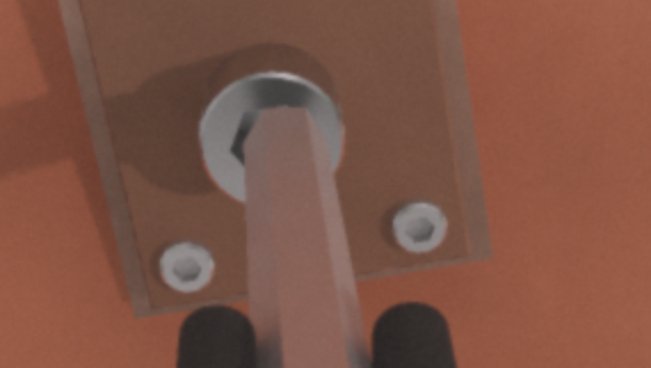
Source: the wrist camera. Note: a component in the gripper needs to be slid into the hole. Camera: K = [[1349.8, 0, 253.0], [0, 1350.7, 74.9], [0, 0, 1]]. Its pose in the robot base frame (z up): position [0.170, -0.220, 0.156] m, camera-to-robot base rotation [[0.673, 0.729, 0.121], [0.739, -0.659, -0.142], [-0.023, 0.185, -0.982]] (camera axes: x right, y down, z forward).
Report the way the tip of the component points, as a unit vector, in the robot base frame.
[-0.12, 0.06, -0.99]
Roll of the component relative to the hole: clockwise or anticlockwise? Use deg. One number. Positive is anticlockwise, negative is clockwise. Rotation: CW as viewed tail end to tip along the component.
-9
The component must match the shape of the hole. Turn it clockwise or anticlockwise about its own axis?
Anticlockwise
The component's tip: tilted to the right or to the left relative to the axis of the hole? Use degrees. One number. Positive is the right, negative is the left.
-1
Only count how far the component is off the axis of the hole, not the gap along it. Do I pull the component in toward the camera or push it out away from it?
Push it out away from the camera, 2.9 mm.
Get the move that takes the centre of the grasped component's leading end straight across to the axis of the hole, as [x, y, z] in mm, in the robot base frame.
[1.4, -2.8, -0.4]
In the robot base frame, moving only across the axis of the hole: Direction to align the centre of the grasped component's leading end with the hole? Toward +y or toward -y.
-y
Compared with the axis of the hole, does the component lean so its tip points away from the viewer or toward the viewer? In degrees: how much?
0°
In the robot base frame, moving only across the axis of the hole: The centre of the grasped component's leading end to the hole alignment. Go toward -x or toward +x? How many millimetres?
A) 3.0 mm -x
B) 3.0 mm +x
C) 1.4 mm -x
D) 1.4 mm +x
D
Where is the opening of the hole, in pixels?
[272, 143]
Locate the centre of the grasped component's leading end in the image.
[285, 140]
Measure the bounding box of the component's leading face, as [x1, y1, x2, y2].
[251, 110, 318, 169]
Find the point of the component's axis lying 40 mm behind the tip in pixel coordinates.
[308, 341]
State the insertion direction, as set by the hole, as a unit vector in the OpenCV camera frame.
[0.00, -0.32, 0.95]
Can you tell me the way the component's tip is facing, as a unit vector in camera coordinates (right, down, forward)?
[-0.02, -0.31, 0.95]
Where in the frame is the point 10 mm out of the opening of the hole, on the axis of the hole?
[273, 181]
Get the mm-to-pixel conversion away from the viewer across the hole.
9.0
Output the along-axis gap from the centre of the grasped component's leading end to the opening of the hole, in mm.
6.5 mm
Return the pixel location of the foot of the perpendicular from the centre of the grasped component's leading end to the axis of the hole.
[273, 167]
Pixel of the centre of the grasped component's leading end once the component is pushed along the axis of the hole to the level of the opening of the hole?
[283, 117]
